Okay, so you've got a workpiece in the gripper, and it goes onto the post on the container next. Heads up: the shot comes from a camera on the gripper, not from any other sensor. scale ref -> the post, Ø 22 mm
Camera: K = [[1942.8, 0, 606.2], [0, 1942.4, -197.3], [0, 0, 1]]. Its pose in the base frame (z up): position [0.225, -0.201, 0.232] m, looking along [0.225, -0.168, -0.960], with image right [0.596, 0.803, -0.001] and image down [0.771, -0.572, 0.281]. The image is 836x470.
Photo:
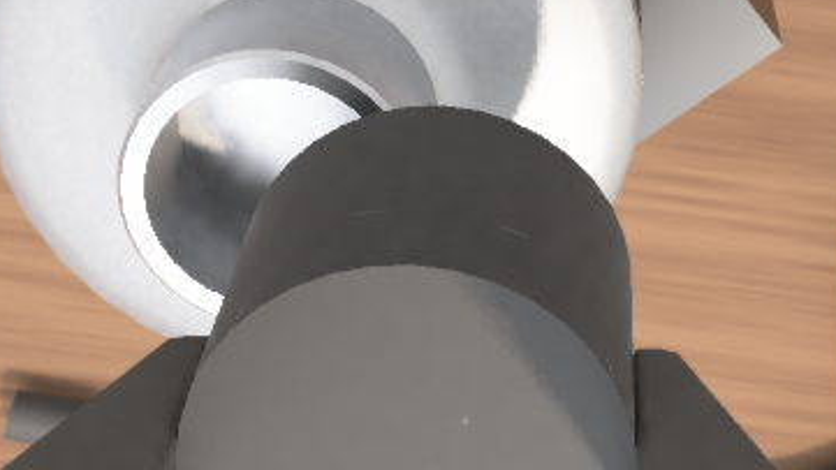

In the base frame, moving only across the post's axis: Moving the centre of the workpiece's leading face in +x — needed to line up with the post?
No
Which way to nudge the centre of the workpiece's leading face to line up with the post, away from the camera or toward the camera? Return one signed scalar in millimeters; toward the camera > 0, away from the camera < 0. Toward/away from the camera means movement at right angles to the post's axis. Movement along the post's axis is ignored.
+1.3
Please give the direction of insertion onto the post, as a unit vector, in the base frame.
[0.00, 0.00, -1.00]
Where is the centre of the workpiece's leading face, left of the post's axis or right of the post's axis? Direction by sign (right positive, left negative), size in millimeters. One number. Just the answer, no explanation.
+12.9
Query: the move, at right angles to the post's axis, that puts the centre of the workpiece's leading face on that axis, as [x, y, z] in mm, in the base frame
[-10.9, -7.0, 0.0]
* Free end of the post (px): (270, 194)
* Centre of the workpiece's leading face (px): (437, 281)
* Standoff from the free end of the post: 4.1 mm
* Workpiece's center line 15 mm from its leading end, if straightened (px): (416, 406)
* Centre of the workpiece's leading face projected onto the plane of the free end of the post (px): (441, 252)
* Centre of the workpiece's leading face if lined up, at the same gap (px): (260, 222)
